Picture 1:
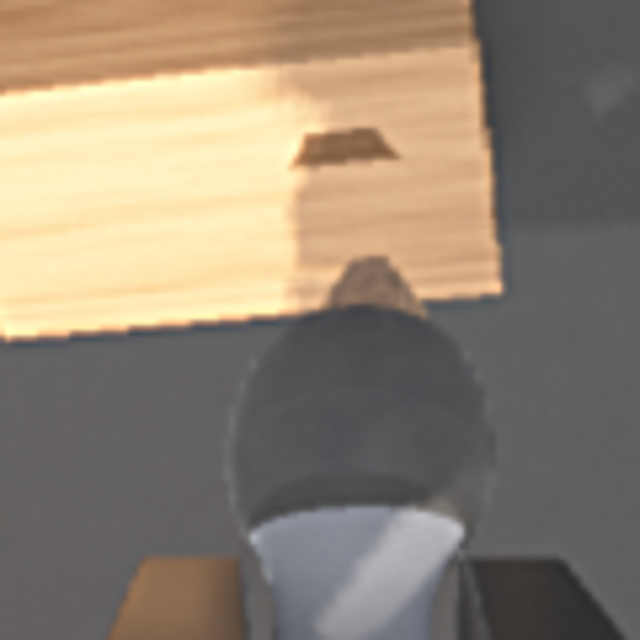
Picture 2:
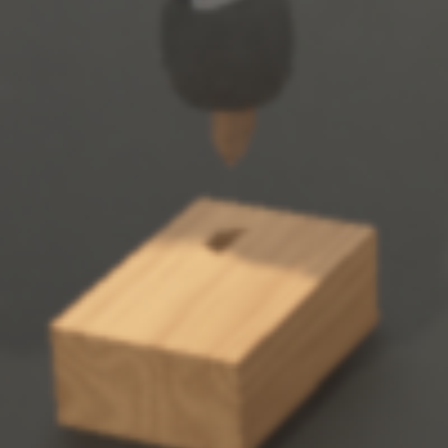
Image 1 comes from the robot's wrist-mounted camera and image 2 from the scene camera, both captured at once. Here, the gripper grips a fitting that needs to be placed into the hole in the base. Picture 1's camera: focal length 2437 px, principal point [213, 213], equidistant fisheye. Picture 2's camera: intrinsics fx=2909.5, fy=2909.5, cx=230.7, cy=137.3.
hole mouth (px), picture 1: [342, 147]
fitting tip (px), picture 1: [370, 263]
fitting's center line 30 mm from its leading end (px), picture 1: [352, 608]
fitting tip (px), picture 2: [233, 158]
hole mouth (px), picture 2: [222, 239]
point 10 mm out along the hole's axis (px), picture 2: [218, 170]
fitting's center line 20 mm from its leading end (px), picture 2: [226, 17]
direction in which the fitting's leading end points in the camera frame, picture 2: [0.04, 0.89, 0.45]
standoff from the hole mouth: 11 mm
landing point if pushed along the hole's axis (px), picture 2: [237, 235]
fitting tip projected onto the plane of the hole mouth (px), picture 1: [368, 157]
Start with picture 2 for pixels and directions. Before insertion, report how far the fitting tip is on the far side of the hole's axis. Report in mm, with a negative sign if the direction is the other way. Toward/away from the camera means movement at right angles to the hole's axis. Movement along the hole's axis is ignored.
+1
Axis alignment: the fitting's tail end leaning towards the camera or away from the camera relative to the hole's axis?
towards
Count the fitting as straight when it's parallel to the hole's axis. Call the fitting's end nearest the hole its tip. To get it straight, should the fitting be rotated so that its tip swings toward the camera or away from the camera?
Toward the camera
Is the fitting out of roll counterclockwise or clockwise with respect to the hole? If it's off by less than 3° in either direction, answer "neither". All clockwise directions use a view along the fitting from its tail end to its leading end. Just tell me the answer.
neither
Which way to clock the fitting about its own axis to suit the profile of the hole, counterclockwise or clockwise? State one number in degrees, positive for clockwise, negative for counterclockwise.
0
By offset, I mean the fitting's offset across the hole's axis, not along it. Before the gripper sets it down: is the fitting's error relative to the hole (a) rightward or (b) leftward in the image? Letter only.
a
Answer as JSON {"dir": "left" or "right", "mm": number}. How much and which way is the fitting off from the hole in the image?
{"dir": "right", "mm": 2}
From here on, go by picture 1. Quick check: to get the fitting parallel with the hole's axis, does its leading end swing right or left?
left
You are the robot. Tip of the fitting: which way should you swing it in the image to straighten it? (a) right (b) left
b
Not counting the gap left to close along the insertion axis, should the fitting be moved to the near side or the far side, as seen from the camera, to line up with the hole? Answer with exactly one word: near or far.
near
